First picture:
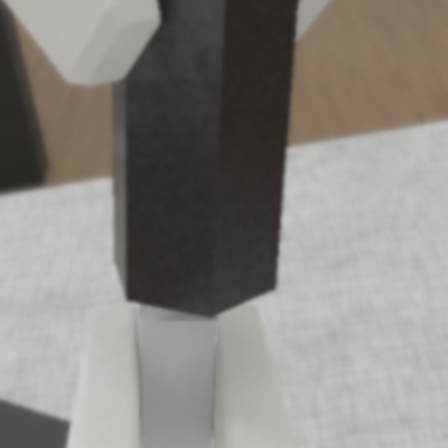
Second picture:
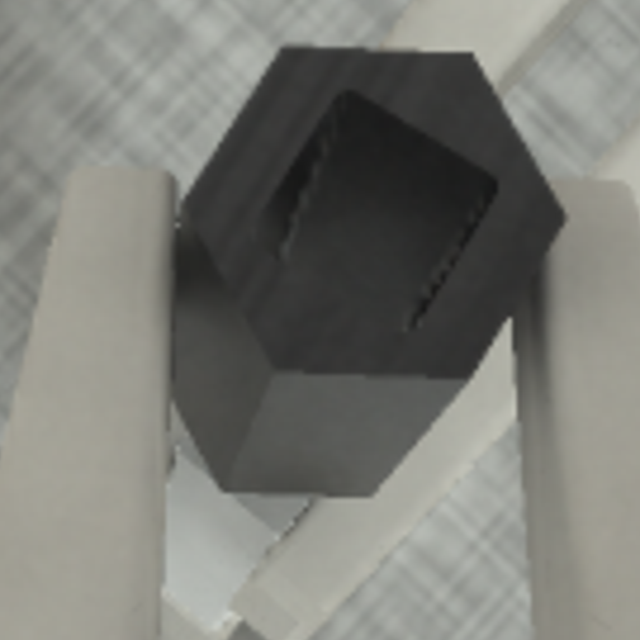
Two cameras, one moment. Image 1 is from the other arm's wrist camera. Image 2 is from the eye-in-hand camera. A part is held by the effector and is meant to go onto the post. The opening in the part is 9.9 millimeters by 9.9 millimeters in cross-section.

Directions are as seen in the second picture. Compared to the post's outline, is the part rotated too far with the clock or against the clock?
against
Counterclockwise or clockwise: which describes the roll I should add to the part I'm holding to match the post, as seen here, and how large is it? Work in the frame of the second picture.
Clockwise, 9°.
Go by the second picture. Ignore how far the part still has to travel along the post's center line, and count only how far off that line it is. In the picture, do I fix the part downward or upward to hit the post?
Fix it downward in the picture.
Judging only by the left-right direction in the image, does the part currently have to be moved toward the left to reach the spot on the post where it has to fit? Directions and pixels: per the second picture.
Yes
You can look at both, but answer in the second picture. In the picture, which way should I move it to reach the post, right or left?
left
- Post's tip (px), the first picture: (177, 300)
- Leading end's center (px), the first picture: (193, 276)
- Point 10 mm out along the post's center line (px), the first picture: (179, 226)
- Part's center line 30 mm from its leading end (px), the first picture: (201, 20)
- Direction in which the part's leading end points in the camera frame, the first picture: [0.00, 0.85, 0.53]
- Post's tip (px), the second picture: (270, 441)
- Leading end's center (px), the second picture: (298, 368)
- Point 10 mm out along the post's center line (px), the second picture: (282, 417)
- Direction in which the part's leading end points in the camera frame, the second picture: [-0.06, 0.23, 0.97]
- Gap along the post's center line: 5.6 mm
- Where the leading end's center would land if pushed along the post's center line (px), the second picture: (291, 382)
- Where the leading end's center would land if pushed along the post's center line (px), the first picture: (191, 317)
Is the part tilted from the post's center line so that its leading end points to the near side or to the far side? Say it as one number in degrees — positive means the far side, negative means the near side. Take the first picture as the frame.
0
